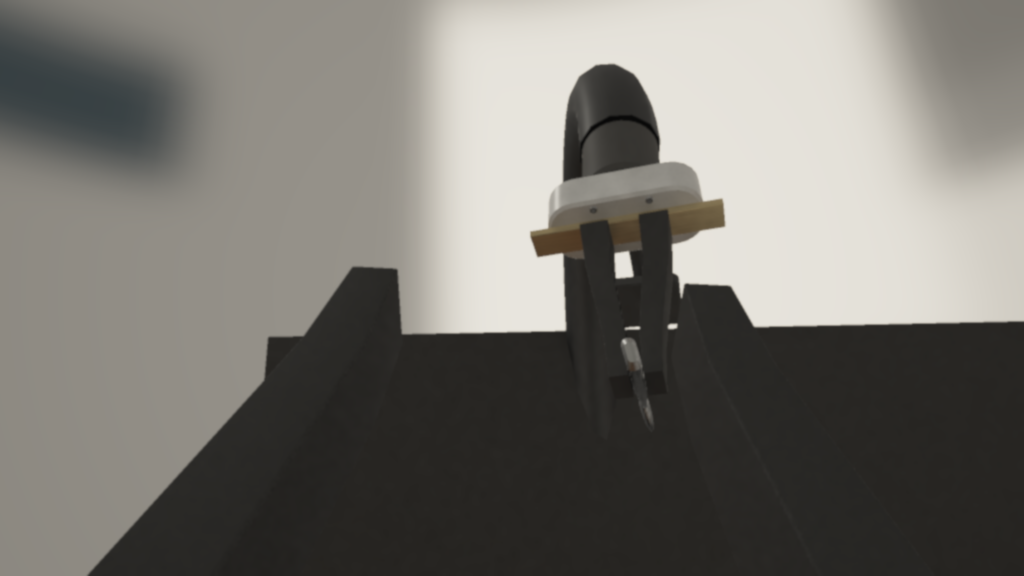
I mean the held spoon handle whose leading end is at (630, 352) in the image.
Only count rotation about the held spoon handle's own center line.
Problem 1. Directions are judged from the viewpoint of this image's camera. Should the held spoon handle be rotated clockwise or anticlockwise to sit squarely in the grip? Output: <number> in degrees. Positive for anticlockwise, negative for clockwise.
-9
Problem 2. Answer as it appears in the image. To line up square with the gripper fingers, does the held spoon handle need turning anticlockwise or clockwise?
clockwise
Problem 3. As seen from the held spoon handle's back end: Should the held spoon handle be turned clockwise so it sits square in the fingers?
no
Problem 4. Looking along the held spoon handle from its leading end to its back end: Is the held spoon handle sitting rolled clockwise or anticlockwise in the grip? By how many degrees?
anticlockwise, 9°
